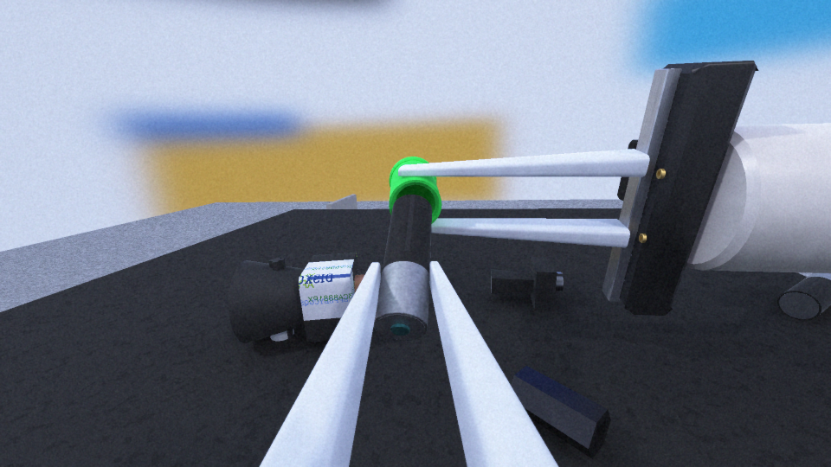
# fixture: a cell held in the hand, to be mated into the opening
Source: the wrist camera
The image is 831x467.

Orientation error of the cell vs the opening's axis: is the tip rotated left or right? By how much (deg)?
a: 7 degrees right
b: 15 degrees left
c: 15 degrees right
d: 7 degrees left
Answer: a
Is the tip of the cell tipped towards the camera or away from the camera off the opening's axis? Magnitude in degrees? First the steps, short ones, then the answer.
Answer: If it were straight, the cell would be seen about 21° from end-on
It's seen about 41° from end-on
Its rear end leans 41 - 21 = 20° away from the camera, so its tip points towards the camera
=> Towards, 20 degrees
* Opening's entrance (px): [415, 205]
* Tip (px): [412, 209]
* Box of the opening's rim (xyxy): [395, 186, 435, 224]
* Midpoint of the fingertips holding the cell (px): [405, 273]
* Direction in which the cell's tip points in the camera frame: [0.06, -0.70, 0.71]
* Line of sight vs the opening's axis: 20 degrees
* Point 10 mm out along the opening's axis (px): [416, 212]
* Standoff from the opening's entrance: 3.5 mm
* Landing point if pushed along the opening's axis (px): [412, 207]
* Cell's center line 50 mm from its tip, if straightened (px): [415, 254]
